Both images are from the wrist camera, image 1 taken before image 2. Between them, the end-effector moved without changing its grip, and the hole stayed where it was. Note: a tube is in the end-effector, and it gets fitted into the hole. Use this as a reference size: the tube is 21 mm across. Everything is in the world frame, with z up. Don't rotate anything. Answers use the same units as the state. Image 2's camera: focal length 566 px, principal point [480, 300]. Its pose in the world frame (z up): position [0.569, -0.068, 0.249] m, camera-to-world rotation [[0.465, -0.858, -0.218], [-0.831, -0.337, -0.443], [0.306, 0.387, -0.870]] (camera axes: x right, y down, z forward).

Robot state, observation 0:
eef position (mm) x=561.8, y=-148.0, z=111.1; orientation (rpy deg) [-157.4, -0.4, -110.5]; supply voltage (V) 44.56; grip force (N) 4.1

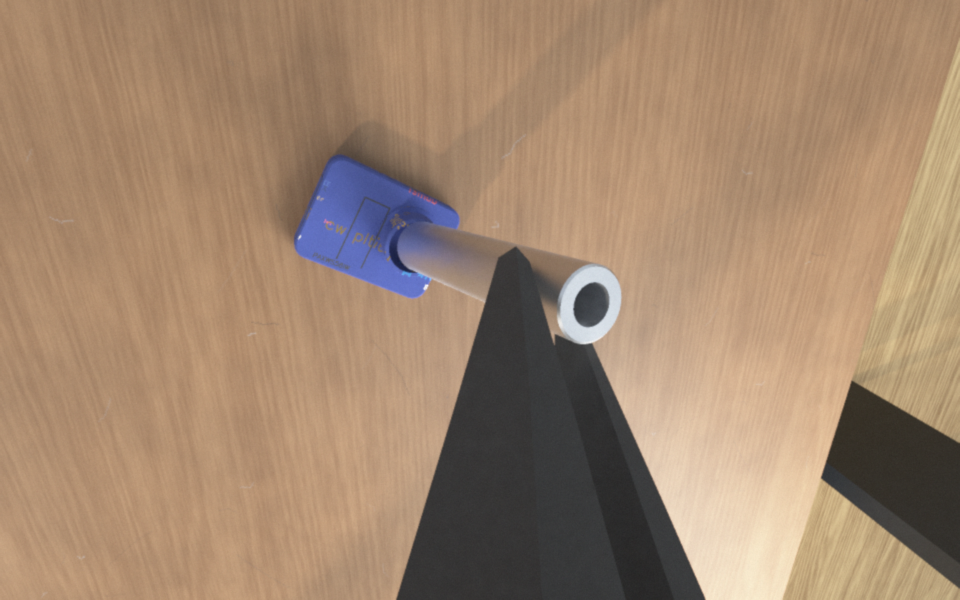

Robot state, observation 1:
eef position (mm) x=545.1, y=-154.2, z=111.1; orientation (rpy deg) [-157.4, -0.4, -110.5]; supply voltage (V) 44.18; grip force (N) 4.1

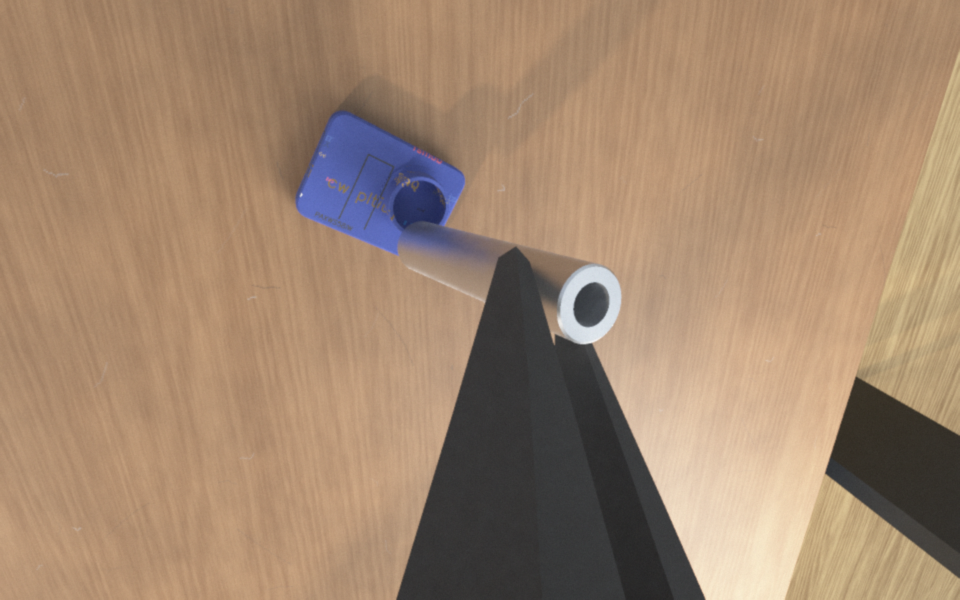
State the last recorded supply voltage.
44.18 V

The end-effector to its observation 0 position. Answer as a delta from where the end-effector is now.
x=16.7, y=6.2, z=0.0
